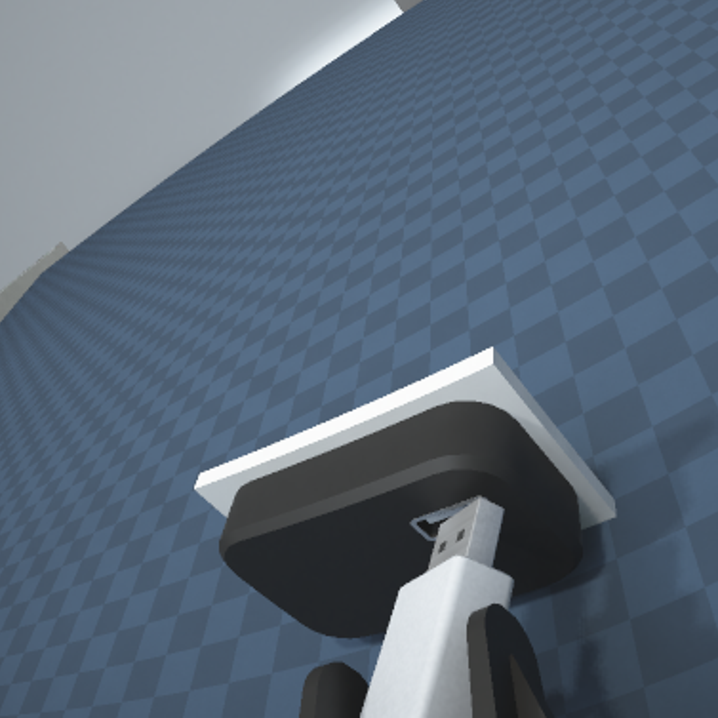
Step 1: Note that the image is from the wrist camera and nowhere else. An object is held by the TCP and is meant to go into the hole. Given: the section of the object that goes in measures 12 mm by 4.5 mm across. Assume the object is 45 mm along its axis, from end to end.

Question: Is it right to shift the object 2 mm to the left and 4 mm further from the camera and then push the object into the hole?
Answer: No. Swing the object's rear end 9° to the right and 7° nearer to the camera, pivoting on its leading end. Turn it 25° clockwise, as seen from its rear end. Then make that move, and guide it straight in.

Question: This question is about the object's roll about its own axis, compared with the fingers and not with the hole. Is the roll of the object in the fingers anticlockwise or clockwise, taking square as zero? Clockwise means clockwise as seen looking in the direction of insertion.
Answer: anticlockwise

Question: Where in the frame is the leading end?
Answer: [471, 516]

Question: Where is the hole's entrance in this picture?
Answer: [455, 519]

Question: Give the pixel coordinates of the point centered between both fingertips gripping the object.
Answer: [418, 645]

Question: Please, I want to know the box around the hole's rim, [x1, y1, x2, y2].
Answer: [414, 498, 497, 538]

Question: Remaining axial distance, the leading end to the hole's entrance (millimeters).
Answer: 3 mm

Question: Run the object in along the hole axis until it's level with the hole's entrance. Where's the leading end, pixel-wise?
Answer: [472, 502]

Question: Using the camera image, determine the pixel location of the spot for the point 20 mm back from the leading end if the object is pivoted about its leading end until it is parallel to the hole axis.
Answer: [467, 626]
